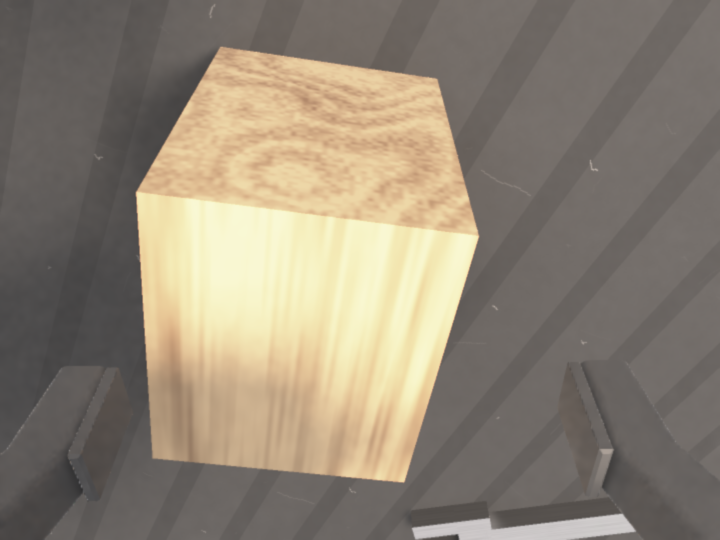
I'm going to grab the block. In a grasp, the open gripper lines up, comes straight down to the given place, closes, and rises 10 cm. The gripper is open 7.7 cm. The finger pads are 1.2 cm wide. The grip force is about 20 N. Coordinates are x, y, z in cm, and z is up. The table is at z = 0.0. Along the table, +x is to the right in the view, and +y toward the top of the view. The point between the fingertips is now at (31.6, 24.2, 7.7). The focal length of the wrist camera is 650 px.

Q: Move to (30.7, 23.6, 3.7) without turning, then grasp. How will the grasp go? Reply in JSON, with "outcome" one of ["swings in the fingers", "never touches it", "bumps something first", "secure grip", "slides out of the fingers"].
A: {"outcome": "secure grip"}

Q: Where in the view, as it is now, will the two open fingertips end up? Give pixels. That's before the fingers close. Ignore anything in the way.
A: (145, 283) and (476, 278)

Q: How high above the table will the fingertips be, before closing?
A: 3.7 cm
